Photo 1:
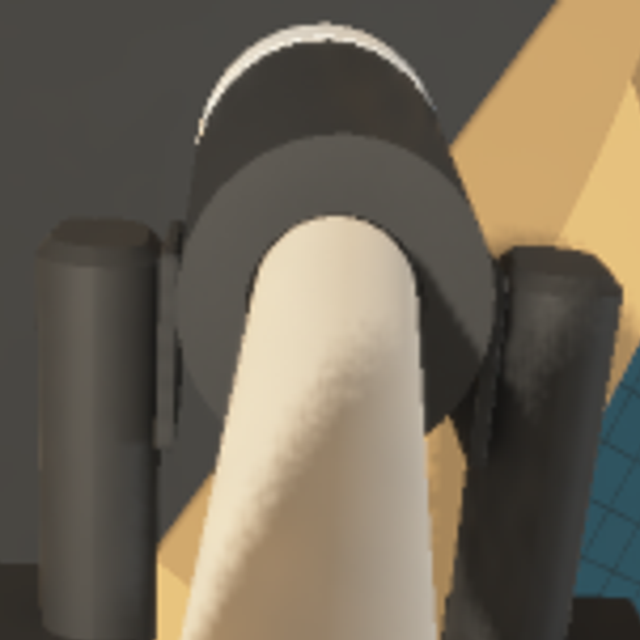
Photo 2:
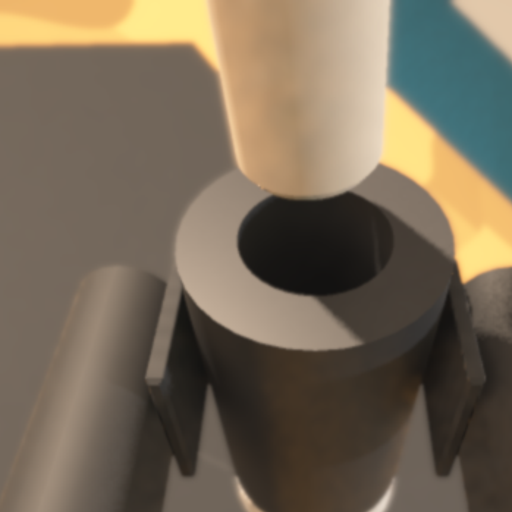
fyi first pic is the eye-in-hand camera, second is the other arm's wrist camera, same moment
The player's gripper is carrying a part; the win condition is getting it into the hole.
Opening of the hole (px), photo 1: [335, 311]
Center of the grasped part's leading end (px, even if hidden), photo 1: [334, 300]
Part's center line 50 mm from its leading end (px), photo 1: [317, 537]
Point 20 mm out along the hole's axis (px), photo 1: [343, 384]
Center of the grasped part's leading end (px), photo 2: [309, 156]
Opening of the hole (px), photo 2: [315, 236]
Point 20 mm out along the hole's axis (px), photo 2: [315, 35]
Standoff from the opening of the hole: 7.5 mm
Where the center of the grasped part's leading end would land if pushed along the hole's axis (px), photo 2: [310, 217]
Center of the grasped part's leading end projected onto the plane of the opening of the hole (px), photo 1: [332, 276]
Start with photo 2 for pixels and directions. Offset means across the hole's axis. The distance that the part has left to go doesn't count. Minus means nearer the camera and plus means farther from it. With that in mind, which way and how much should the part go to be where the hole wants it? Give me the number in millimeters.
-2.9 mm
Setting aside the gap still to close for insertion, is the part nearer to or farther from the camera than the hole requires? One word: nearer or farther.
farther
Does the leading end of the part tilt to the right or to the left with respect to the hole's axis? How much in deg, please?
Right, 3.1°
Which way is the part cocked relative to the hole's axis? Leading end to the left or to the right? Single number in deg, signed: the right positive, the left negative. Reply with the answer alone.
3.1
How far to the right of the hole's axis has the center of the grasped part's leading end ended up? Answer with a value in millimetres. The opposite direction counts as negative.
-0.5
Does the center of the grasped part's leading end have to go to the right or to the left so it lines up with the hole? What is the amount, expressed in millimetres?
Right, 0.5 mm
